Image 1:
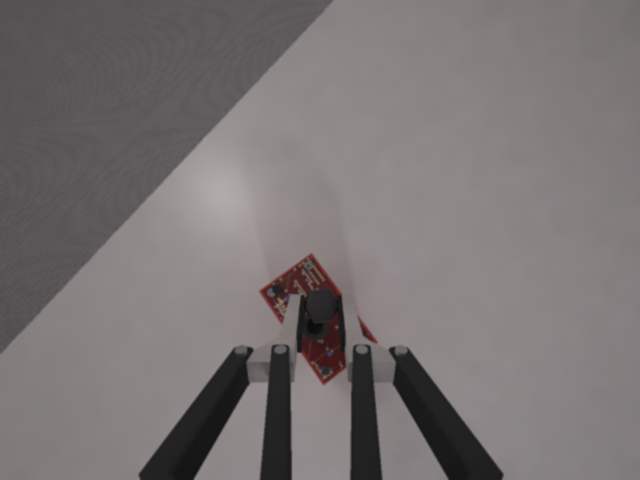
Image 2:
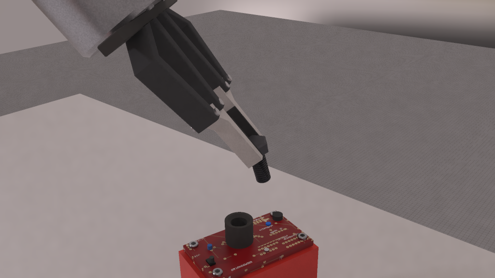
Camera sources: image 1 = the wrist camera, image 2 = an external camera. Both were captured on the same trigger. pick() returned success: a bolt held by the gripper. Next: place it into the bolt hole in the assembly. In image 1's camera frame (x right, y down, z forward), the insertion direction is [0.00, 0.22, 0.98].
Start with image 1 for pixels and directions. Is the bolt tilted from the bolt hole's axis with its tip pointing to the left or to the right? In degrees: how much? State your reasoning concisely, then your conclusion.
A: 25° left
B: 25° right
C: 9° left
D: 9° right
Tip at [313, 297]
20 mm back along its center line: [319, 303]
If it were straight, that would be at [313, 295]
The difference has a component of 6.2 px to the right
At about 1.92 px/mm, that's 6.2 / 1.92 = 3.2 mm
Its rear end leans asin(3.2 / 20) = 9° that way, so its tip points to the left
Final answer: C
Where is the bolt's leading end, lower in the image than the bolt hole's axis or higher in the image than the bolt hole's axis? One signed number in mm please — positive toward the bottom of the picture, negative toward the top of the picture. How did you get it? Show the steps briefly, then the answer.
Tip at [313, 297], bolt hole at [314, 326]
Gap along the axis ≈ 32.7 mm
Pushed straight in, it lands at [315, 300]
Its miss has a component of 25.6 px toward the top of the picture
Scale that way ≈ 1.5 px/mm
Offset = 25.6 / 1.5 = 17.1 mm
Final answer: -17.1
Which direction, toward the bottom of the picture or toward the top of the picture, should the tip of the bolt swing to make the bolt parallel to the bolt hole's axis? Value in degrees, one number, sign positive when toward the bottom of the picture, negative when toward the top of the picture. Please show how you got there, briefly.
Tip at [313, 297]
20 mm back along its center line: [319, 303]
If it were straight, that would be at [313, 295]
The difference has a component of 7.9 px toward the bottom of the picture
At about 1.94 px/mm, that's 7.9 / 1.94 = 4.1 mm
Its rear end leans asin(4.1 / 20) = 12° that way, so its tip points toward the top of the picture
Final answer: 12
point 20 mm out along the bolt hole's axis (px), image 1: [313, 327]
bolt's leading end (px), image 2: [263, 178]
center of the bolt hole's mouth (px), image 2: [238, 219]
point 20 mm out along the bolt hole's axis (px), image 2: [238, 194]
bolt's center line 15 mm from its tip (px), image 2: [258, 160]
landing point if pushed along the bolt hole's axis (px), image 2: [263, 220]
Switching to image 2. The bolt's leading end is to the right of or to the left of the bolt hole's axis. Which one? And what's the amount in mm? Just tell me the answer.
17.0 mm right
